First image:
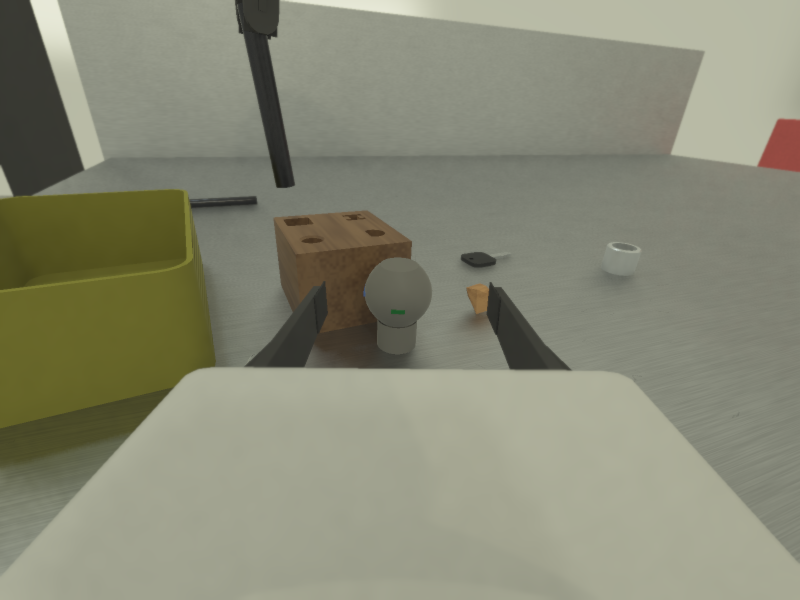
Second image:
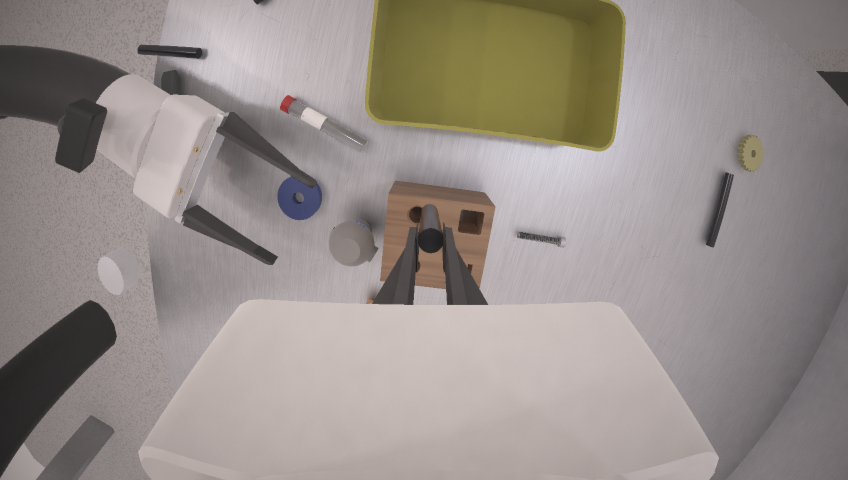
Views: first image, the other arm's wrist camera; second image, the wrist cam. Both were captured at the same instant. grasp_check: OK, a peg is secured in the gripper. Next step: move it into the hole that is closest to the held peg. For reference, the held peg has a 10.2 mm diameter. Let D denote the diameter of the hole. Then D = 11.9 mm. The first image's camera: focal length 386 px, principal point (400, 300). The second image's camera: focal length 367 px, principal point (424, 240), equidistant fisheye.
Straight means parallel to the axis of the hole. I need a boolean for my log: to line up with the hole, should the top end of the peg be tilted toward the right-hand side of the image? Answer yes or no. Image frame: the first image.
yes

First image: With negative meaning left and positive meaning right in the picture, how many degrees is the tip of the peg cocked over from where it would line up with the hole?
6°

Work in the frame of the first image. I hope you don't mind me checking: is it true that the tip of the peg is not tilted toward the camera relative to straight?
Yes

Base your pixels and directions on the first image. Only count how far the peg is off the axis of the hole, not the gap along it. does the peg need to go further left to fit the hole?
no

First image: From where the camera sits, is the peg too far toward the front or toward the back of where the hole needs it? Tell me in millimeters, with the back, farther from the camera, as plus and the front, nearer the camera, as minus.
+5 mm

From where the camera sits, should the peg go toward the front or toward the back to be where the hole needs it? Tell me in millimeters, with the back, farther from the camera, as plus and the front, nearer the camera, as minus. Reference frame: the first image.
-5 mm

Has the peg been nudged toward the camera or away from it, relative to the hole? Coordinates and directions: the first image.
Away from it
